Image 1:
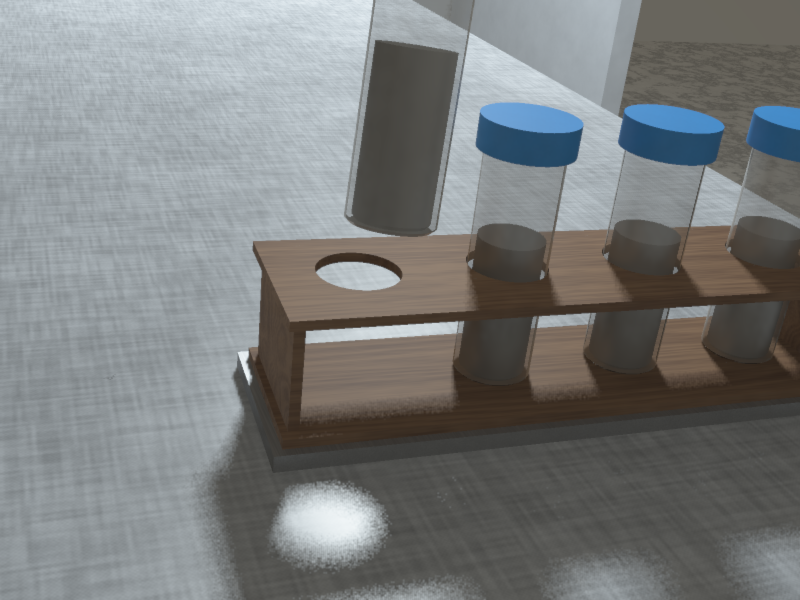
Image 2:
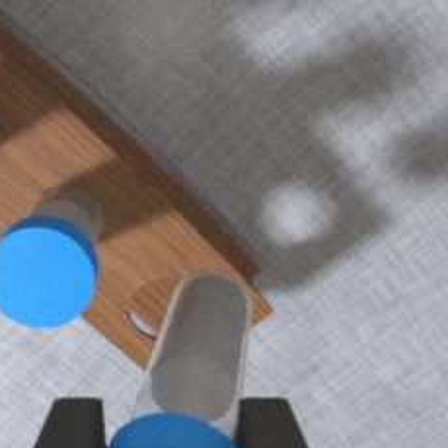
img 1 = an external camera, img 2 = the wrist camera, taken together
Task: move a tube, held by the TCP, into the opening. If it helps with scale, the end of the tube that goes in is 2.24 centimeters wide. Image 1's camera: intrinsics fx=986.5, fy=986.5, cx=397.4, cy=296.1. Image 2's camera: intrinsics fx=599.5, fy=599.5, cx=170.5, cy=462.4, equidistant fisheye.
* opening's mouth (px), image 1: (358, 270)
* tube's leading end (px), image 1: (390, 225)
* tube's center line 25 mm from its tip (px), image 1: (405, 120)
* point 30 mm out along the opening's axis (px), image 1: (368, 162)
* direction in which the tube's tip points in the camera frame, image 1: [-0.15, 0.95, 0.29]
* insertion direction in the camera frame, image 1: [-0.10, 0.89, 0.44]
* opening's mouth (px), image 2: (165, 310)
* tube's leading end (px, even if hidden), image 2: (213, 303)
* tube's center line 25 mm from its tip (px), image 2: (201, 351)
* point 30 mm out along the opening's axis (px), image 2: (164, 360)
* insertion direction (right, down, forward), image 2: [0.00, -0.67, 0.74]
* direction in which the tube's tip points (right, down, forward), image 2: [0.17, -0.68, 0.71]
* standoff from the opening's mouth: 21.0 mm
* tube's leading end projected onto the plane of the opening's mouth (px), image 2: (208, 272)
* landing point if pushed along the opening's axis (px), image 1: (381, 303)
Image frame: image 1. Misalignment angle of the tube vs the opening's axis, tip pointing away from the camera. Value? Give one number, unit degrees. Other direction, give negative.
-9
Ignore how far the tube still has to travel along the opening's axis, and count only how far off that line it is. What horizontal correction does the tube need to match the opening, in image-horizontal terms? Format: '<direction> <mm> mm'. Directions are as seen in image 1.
left 6.6 mm
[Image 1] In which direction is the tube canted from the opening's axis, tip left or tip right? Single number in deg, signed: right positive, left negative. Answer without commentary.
-3
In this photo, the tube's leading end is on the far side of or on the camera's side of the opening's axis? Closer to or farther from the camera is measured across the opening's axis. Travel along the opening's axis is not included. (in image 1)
camera's side
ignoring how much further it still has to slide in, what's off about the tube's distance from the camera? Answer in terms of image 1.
it's too close
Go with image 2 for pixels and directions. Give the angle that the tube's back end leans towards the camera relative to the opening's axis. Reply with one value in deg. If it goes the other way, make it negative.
-1
